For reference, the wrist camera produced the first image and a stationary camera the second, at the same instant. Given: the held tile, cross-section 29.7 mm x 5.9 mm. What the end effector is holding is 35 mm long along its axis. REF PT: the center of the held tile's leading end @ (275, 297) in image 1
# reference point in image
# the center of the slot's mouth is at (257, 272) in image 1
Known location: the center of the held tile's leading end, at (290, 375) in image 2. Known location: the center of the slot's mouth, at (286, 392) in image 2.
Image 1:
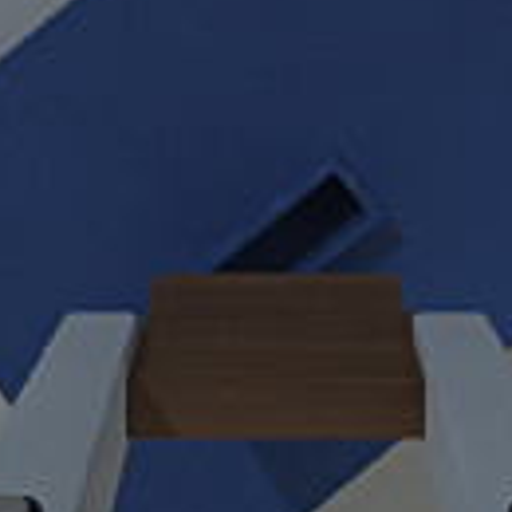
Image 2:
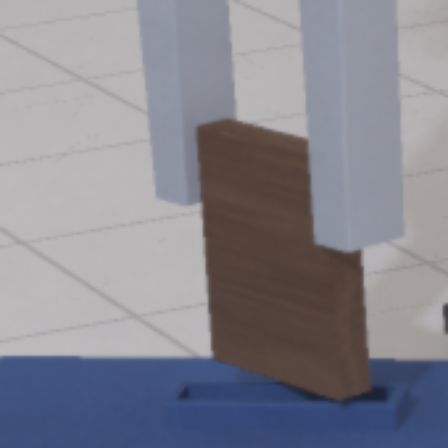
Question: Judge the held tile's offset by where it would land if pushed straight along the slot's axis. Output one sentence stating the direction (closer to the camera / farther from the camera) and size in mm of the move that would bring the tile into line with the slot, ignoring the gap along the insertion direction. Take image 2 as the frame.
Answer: Move it 3.5 mm closer to the camera.
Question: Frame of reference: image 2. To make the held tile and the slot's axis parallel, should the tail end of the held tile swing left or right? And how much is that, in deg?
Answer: 0 degrees
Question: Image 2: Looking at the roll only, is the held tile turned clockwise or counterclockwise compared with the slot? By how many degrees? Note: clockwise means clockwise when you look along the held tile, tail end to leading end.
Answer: Clockwise, 40 degrees
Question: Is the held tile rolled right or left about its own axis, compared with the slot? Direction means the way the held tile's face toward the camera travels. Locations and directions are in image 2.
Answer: Left
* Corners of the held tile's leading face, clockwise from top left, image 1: (155, 273), (395, 273), (395, 321), (155, 321)
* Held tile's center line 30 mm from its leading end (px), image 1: (275, 388)
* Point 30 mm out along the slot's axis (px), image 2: (273, 191)
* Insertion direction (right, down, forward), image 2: [0.07, 0.99, 0.16]
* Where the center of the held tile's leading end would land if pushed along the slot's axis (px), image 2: (291, 385)
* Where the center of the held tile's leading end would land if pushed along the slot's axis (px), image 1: (275, 293)
